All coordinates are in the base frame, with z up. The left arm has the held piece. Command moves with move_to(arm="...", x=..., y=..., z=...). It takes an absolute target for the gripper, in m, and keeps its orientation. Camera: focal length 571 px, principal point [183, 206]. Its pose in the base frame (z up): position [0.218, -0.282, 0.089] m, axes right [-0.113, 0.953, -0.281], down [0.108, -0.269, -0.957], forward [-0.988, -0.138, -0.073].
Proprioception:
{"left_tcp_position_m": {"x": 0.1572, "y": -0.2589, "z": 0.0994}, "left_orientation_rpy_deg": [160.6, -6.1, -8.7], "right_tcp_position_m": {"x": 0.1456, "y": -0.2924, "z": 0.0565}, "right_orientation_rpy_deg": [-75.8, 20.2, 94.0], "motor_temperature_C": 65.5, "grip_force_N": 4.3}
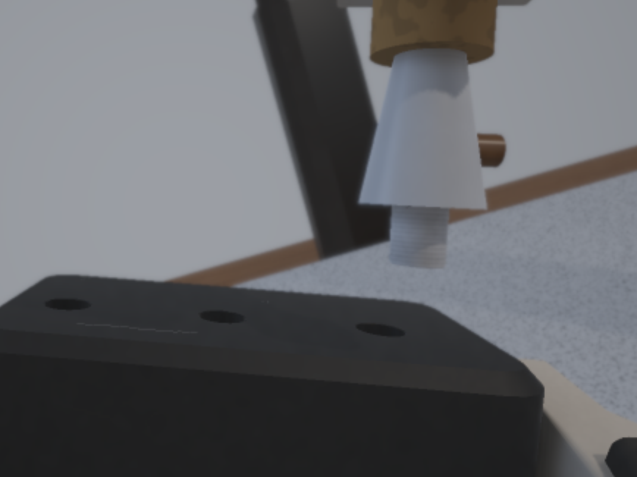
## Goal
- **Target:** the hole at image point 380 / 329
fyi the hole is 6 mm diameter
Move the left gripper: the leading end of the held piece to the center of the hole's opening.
move_to(arm="left", x=0.1428, y=-0.2621, z=0.0885)
